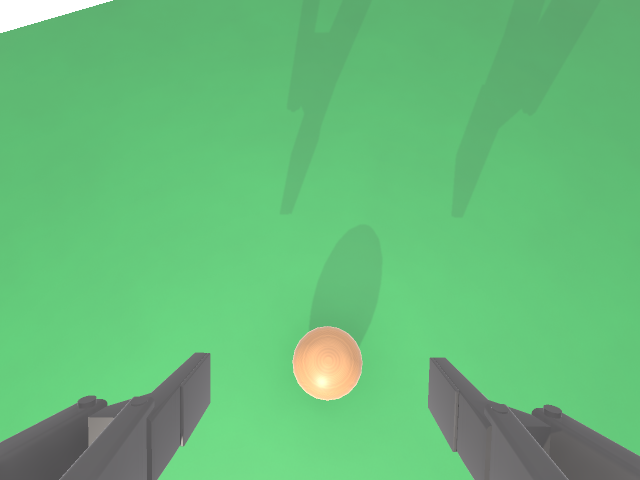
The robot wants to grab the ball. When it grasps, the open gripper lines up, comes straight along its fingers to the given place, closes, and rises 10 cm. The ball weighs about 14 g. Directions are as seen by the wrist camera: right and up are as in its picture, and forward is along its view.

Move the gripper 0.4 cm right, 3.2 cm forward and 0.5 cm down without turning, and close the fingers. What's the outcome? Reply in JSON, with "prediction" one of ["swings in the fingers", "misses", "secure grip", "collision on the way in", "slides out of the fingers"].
{"prediction": "secure grip"}
